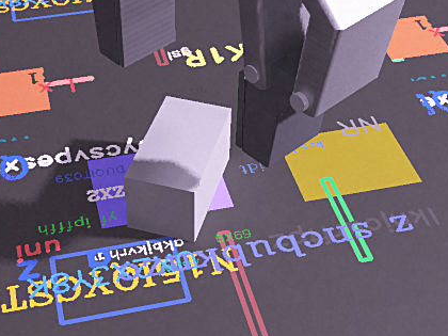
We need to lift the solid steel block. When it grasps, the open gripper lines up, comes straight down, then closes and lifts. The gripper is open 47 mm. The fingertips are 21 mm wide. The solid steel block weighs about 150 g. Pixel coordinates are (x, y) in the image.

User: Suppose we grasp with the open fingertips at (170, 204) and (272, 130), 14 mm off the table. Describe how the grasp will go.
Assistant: A finger hits the solid steel block on the way in.
